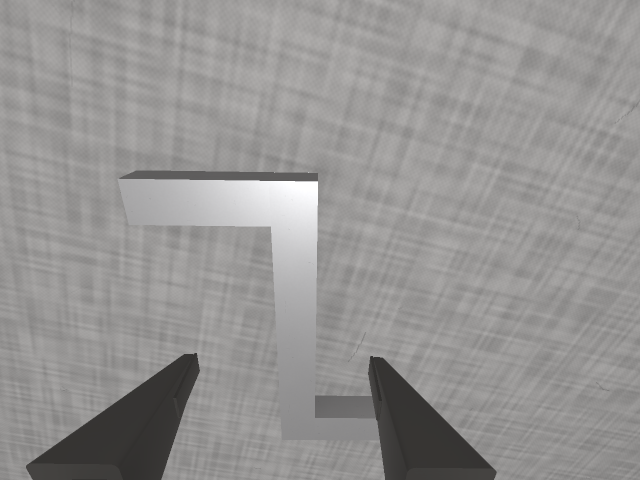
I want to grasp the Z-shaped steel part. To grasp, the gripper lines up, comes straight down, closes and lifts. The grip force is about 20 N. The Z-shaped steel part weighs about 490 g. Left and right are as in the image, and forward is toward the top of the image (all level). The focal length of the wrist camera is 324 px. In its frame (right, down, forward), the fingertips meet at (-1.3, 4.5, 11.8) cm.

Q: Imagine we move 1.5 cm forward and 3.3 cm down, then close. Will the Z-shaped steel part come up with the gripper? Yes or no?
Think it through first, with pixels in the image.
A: Open fingertips: (219, 277) and (361, 280)
Their height above the table: 0.8 cm
Way in: clear.
The fingers overlap it by 0.6 cm from their tips.
Width at the pads: 1.8 cm
Once gripped, the pads press on it head-on.
Weight: about 490 g
Center of mass: (297, 327), 2.7 cm horizontally from the middle of where it's gripped
The pads can hold that.
Answer: Yes

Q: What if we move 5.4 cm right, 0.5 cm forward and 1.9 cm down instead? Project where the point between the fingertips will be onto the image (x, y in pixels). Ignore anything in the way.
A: (419, 319)

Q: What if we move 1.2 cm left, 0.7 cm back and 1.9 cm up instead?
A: (241, 424)

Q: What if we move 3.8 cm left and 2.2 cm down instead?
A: (200, 324)
